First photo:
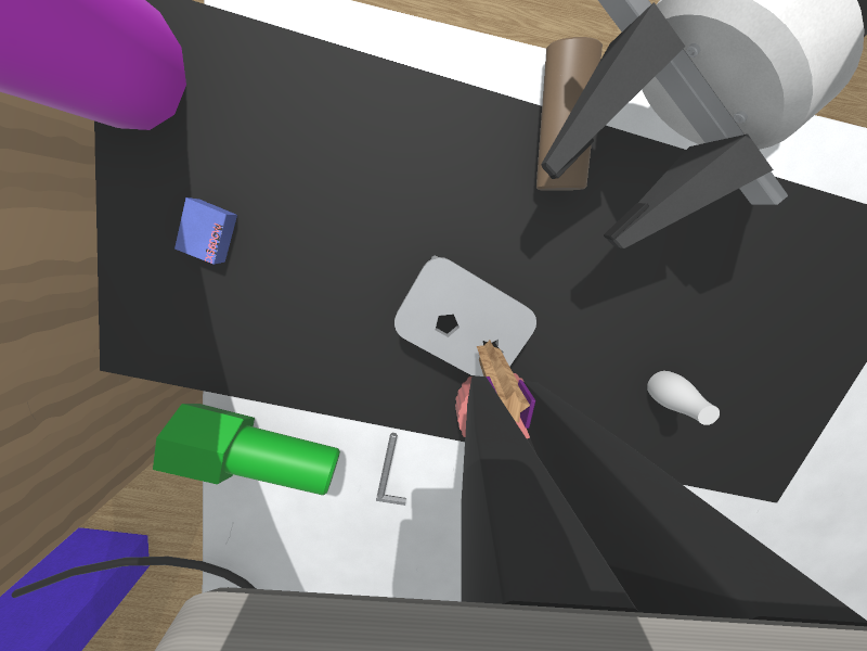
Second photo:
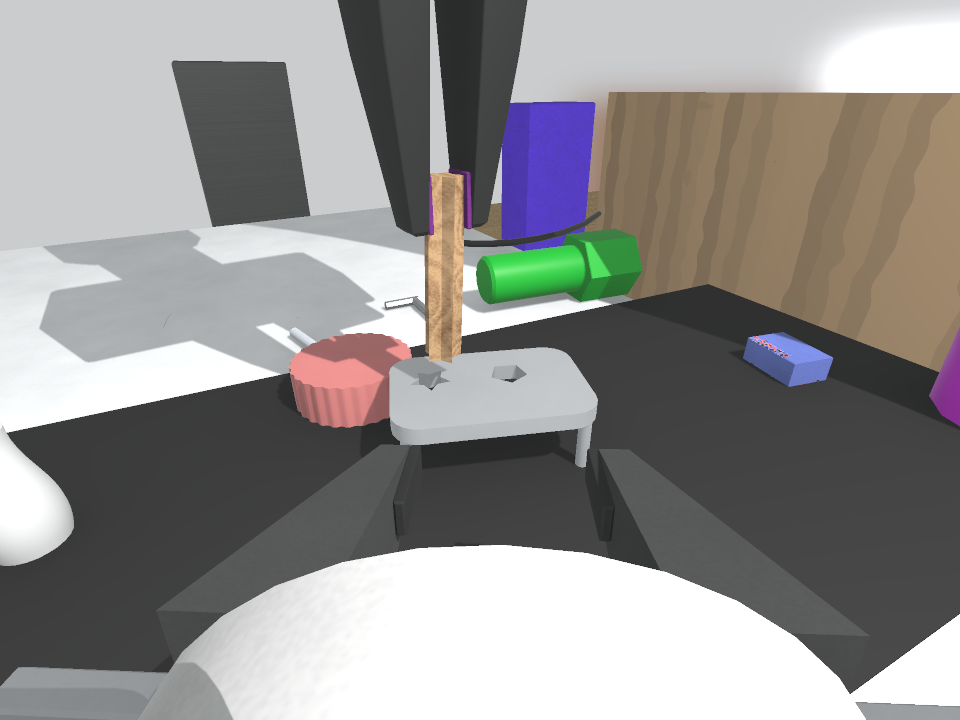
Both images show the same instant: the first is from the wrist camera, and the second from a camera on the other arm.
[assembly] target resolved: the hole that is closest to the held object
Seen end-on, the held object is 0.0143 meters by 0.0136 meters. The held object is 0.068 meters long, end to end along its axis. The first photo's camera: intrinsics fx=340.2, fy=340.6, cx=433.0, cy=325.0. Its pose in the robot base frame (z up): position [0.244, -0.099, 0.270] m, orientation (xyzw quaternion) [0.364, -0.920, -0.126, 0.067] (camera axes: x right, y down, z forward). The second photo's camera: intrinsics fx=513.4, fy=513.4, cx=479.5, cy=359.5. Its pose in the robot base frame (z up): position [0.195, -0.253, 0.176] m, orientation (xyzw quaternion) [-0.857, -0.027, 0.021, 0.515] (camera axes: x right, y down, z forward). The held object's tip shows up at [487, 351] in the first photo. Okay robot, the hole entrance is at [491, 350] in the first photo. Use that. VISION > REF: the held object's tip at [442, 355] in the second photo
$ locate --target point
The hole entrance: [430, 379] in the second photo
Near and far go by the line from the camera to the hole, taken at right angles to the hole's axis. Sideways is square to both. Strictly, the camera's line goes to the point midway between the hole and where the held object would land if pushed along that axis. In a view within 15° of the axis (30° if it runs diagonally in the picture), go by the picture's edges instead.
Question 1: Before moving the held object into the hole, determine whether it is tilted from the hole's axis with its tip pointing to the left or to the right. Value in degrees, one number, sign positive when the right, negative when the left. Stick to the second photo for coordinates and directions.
-3

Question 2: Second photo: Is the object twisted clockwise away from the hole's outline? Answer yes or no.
No

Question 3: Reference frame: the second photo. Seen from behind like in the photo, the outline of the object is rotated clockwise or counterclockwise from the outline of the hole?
counterclockwise
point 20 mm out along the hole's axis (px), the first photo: [498, 362]
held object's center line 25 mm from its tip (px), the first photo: [494, 367]
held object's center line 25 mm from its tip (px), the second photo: [442, 296]
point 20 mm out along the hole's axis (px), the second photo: [427, 335]
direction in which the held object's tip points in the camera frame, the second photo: [-0.04, 0.89, 0.46]
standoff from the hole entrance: 11.0 mm
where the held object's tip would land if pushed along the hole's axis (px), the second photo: [443, 379]
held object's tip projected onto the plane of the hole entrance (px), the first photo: [484, 345]

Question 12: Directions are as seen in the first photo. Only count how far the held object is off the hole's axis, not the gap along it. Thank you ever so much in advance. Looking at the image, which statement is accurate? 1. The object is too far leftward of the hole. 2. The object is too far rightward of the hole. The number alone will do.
1

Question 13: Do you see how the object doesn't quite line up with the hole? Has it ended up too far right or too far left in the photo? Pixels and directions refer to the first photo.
It's ended up too far left.

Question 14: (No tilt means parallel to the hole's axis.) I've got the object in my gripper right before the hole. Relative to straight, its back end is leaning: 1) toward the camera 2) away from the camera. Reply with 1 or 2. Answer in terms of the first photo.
1
